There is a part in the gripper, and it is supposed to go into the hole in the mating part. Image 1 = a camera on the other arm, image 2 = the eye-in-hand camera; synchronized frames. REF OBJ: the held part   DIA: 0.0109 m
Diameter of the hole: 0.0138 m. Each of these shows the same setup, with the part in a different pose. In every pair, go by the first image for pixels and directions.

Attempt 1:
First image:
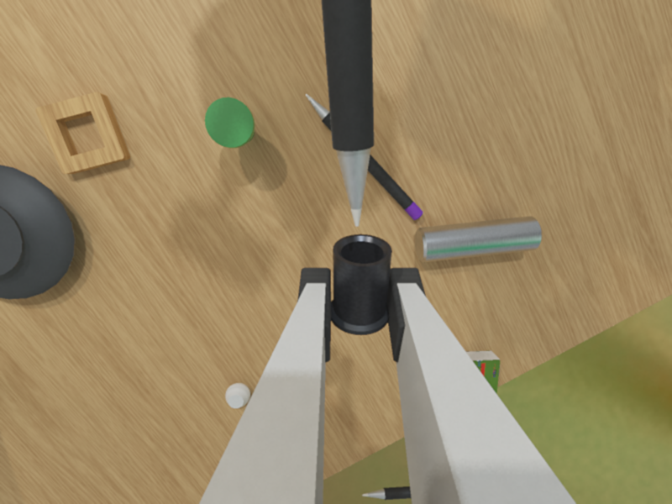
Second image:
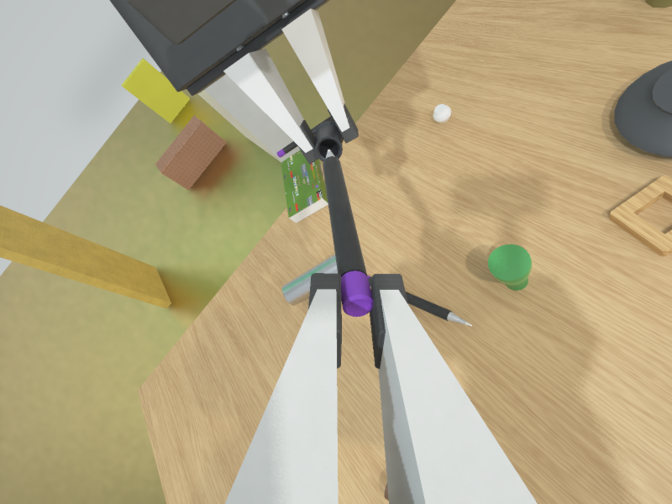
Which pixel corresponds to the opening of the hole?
[362, 249]

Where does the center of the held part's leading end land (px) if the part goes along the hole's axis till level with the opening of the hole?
[355, 254]

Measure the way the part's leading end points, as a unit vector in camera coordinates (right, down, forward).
[0.07, 0.86, 0.51]

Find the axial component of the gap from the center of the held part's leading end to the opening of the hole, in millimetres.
10

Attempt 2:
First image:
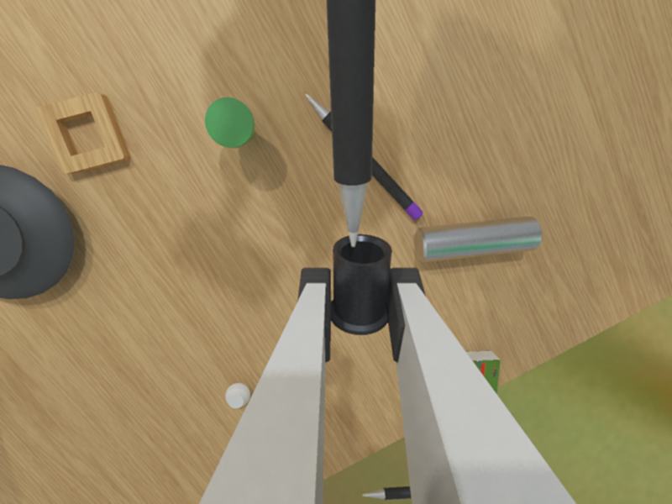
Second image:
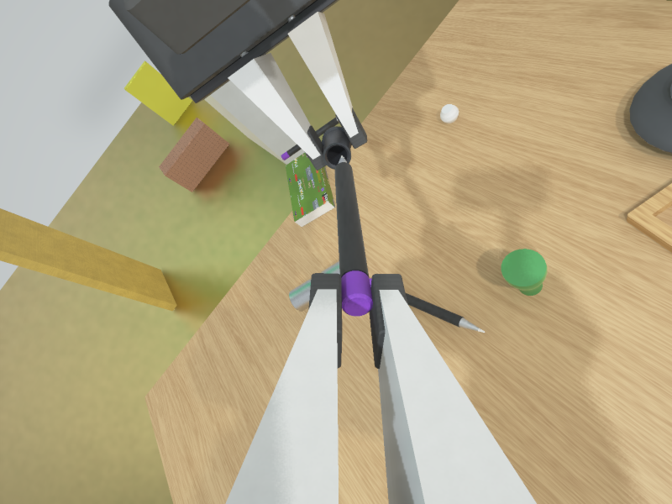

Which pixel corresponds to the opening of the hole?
[362, 249]

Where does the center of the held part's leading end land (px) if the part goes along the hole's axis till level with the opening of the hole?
[353, 246]

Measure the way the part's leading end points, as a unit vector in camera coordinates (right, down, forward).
[0.04, 0.83, 0.56]

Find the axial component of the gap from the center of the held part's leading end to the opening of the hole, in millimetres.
0

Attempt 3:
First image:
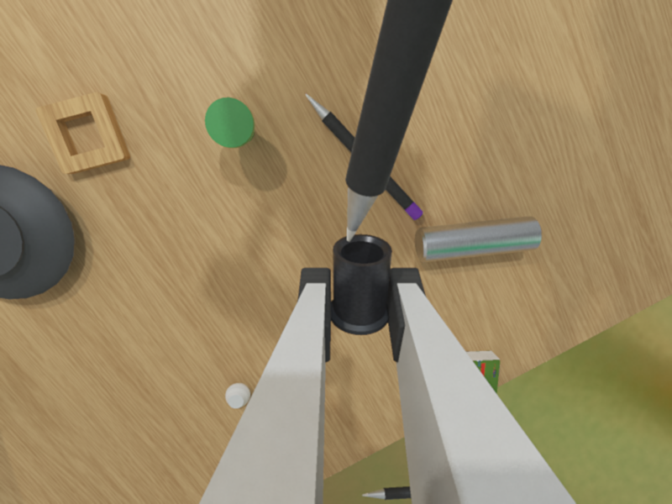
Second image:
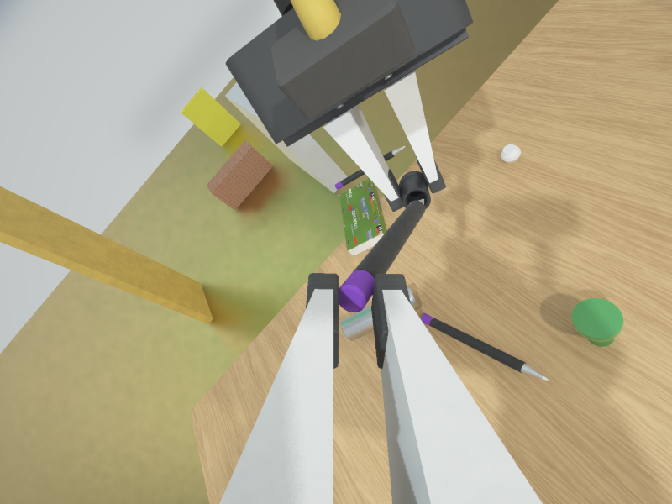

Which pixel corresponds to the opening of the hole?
[362, 249]

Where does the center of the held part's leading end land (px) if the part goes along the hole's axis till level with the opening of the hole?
[348, 249]

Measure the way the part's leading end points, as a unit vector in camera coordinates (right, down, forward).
[-0.16, 0.62, 0.77]

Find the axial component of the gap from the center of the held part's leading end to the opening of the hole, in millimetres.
4
